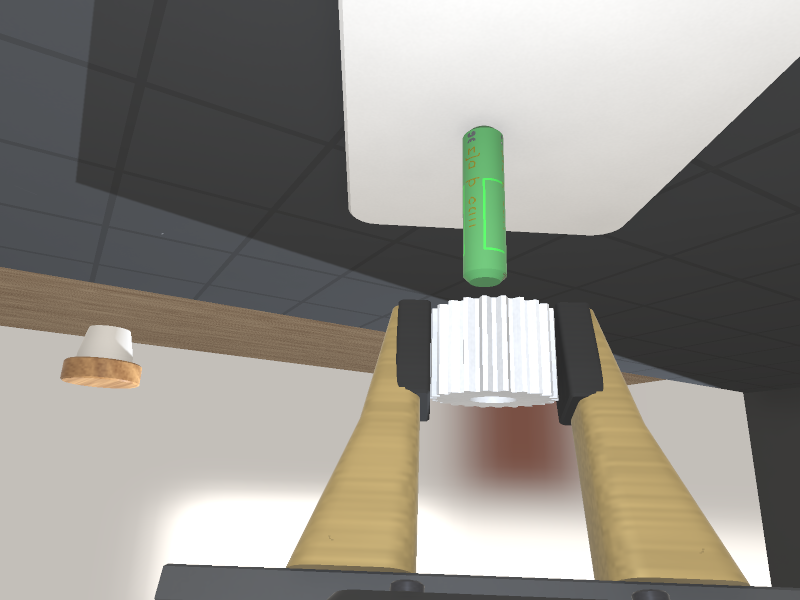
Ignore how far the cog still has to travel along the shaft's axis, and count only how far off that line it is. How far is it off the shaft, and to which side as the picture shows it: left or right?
1.3 mm to the right
